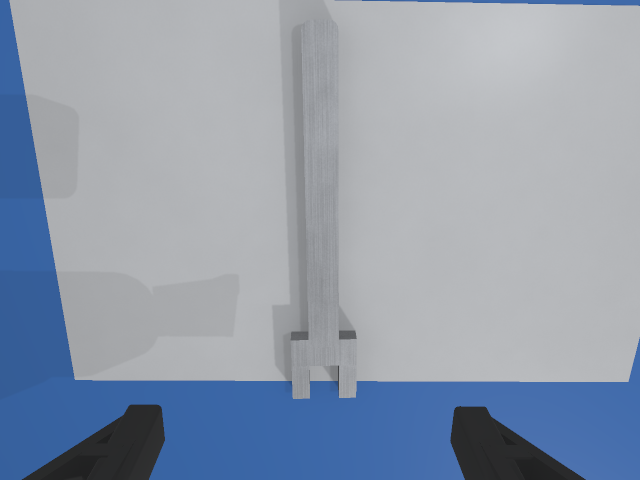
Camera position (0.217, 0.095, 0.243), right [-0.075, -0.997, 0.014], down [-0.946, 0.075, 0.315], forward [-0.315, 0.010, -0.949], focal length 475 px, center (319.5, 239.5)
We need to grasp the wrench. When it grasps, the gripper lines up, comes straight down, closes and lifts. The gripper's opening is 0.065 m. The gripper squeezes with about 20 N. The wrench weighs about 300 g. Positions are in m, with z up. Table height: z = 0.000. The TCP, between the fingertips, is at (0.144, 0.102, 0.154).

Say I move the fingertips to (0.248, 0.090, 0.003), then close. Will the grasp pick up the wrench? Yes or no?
No

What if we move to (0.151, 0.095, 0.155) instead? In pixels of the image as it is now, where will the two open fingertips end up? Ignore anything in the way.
(187, 397) and (485, 399)

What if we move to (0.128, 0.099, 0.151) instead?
(191, 468) and (458, 469)

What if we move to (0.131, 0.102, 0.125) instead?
(201, 390) and (423, 392)
